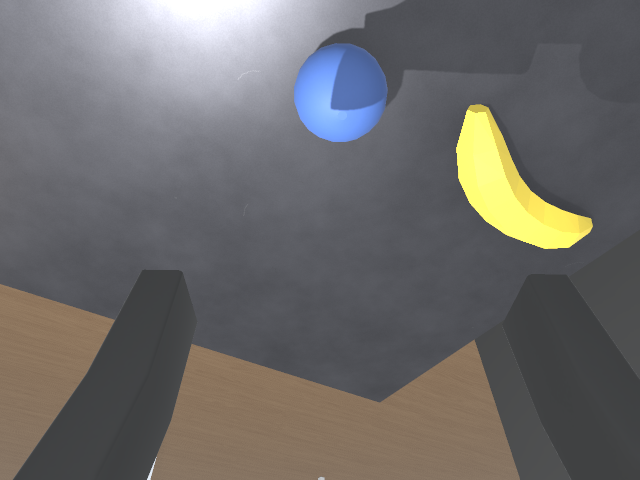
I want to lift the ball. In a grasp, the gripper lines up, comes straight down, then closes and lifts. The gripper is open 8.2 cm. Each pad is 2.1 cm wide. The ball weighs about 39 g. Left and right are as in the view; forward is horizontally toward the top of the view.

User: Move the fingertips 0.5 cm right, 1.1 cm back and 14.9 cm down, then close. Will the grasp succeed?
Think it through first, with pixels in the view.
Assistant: Open fingertips: (268, 95) and (421, 97)
Their height above the table: 2.6 cm
Way in: clear.
The fingers overlap it by 2.4 cm from their tips.
Width at the pads: 4.9 cm
Once gripped, the pads press on it about 10° from head-on.
Weight: about 39 g
Center of mass: (340, 94), 0.1 cm horizontally from the middle of where it's gripped
The pads can hold that.
Answer: Yes

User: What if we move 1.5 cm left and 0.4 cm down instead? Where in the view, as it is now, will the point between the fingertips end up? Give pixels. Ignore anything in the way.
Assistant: (295, 288)

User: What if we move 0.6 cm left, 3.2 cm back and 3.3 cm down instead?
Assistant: (325, 287)
